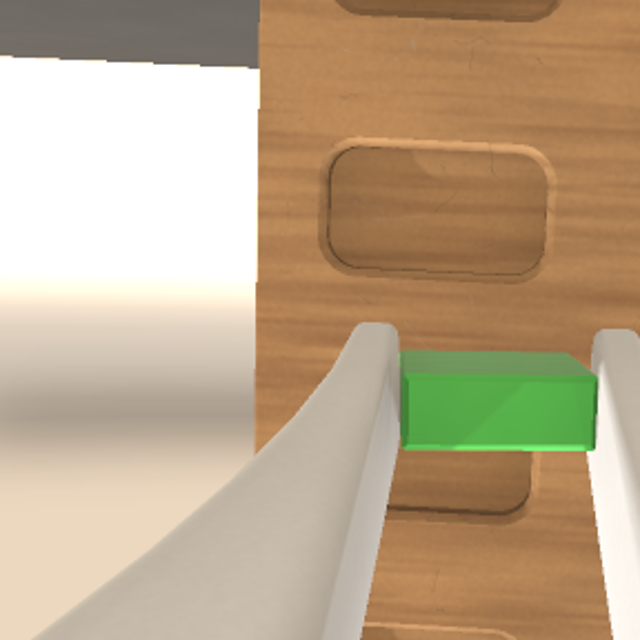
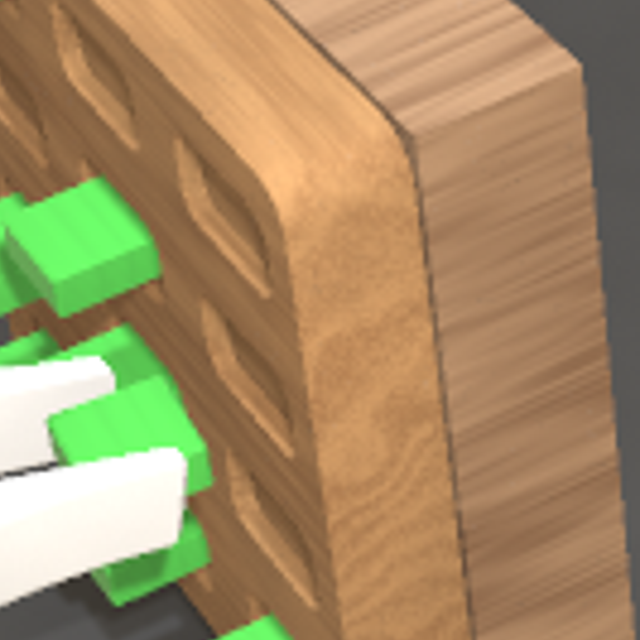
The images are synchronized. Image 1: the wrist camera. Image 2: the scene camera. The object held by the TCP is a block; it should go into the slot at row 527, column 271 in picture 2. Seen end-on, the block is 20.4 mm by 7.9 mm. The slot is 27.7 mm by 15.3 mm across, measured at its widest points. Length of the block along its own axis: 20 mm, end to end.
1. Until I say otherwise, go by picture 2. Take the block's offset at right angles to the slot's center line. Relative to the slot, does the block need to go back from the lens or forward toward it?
Back from the lens, 9 mm.
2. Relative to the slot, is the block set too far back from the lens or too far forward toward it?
Too far forward toward the lens, 9 mm.
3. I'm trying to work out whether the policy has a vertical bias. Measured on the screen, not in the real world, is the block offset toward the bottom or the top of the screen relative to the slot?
Top
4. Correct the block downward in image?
Yes
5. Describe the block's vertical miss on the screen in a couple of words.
Too far up
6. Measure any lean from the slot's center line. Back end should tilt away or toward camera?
toward
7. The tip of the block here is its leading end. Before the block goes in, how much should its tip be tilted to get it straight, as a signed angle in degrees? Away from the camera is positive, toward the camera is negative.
+5°
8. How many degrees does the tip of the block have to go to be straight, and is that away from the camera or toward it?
5°, away from the camera
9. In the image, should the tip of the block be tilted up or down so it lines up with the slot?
up
